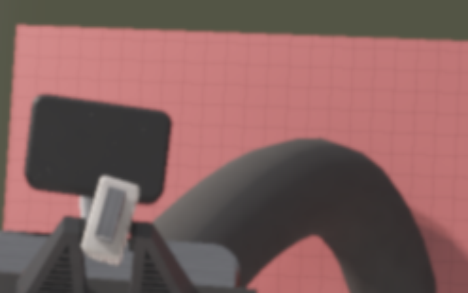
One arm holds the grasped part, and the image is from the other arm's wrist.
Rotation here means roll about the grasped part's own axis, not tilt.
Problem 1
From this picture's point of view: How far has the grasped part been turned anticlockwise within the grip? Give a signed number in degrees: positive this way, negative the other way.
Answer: -12.4

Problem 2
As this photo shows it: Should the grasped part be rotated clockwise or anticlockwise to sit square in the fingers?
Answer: anticlockwise

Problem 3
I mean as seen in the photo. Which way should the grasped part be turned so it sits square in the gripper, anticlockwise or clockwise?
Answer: anticlockwise
